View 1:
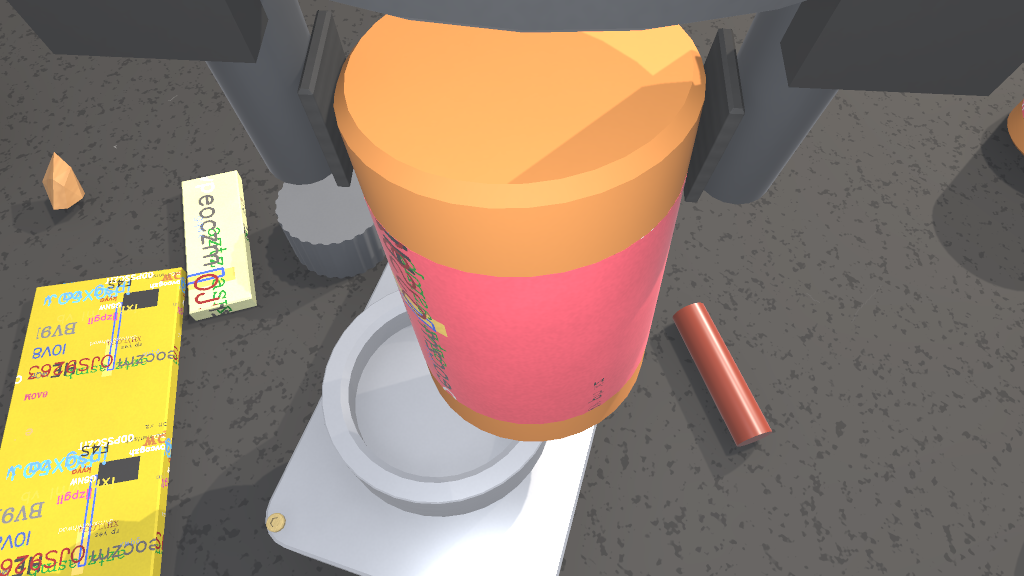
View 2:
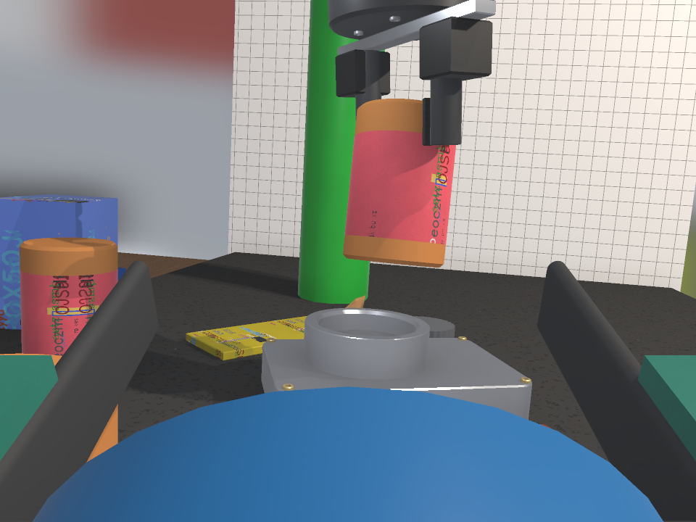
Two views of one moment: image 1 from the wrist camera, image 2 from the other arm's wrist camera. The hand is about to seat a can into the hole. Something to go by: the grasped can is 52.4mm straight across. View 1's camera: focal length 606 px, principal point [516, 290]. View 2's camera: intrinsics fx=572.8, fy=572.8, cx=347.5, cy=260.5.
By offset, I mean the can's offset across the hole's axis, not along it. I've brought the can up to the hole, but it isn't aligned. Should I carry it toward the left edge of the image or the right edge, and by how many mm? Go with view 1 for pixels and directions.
The left edge, 26.0 mm

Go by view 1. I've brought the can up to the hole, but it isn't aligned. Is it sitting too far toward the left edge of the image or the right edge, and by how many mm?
The right edge, 26.0 mm

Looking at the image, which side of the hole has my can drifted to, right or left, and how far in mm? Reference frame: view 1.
Right, 26.0 mm

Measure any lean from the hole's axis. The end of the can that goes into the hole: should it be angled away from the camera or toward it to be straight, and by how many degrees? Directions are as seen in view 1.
Away from the camera, 6°

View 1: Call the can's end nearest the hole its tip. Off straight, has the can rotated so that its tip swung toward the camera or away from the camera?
Toward the camera

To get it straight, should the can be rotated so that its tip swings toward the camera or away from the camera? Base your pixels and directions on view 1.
Away from the camera

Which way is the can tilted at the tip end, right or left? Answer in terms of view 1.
Right

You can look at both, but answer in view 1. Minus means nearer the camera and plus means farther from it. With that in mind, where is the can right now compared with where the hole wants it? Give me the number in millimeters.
-6.4 mm

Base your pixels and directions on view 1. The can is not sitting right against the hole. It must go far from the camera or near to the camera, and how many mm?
Far from the camera, by 6.4 mm.

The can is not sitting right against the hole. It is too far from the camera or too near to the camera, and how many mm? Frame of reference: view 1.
Too near to the camera, by 6.4 mm.
